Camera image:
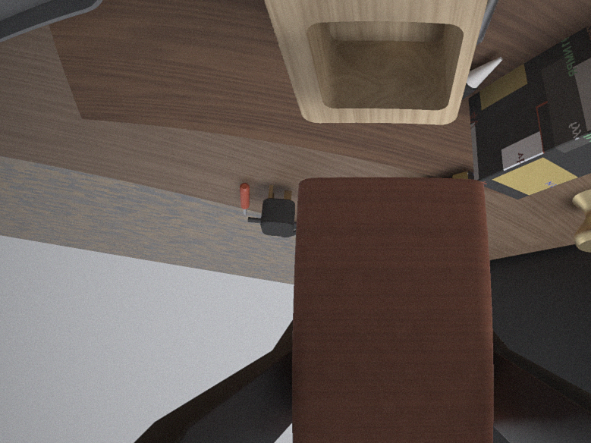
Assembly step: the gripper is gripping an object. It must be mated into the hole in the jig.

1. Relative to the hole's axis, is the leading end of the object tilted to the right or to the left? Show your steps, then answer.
Leading end at (389, 210)
50 mm back along its center line: (390, 356)
If it were straight, that would be at (385, 356)
The difference has a component of 4.8 px to the right
At about 3.08 px/mm, that's 4.8 / 3.08 = 1.6 mm
Its back end leans asin(1.6 / 50) = 2° that way, so its leading end points to the left
Final answer: left

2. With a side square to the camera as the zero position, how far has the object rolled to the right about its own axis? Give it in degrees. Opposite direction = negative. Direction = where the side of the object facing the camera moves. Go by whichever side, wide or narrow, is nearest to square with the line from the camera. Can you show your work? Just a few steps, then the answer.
Across its leading end, its midline runs from (309, 211) to (467, 211)
Square to the camera, that would run from (309, 212) to (468, 210)
So it's rolled about 2° to the right
Final answer: 2

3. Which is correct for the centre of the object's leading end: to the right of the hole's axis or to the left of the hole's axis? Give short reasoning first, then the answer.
Leading end at (389, 210), hole at (385, 70)
Gap along the axis ≈ 61.9 mm
Pushed straight in, it lands at (391, 71)
Its miss has a component of 6.2 px to the right
Scale that way ≈ 2.48 px/mm
Offset = 6.2 / 2.48 = 2.5 mm
Final answer: right

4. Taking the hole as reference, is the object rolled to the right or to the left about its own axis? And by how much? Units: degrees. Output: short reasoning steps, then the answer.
Across its leading end, its midline runs from (309, 211) to (467, 211)
Matched to the hole, that would run from (309, 211) to (468, 210)
So it's rolled about 2° to the right
Final answer: right, 2 degrees

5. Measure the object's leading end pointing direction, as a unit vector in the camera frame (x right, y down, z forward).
[0.00, -0.99, 0.16]
